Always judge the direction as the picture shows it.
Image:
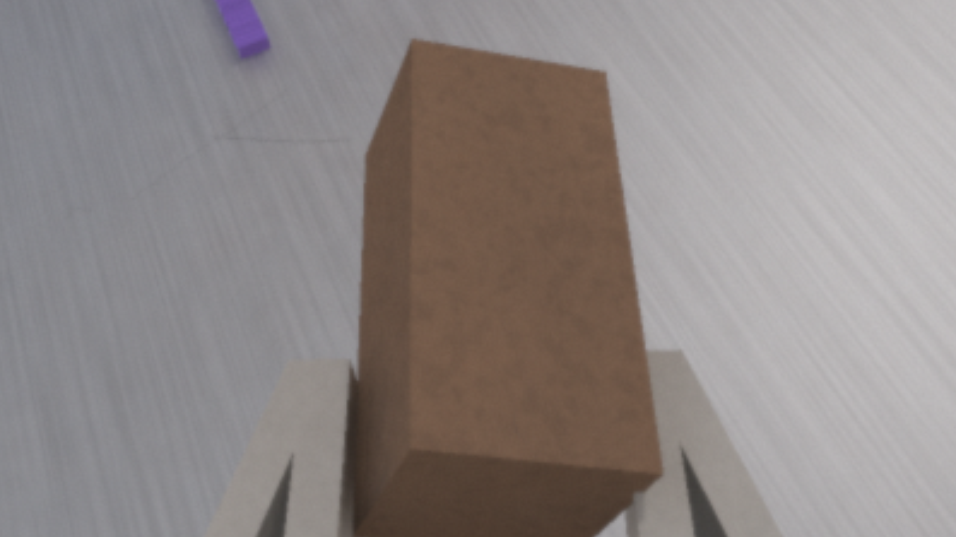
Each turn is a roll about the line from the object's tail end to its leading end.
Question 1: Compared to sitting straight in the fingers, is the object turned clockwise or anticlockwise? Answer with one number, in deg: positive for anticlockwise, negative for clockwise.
-20
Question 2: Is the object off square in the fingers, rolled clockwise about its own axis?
yes
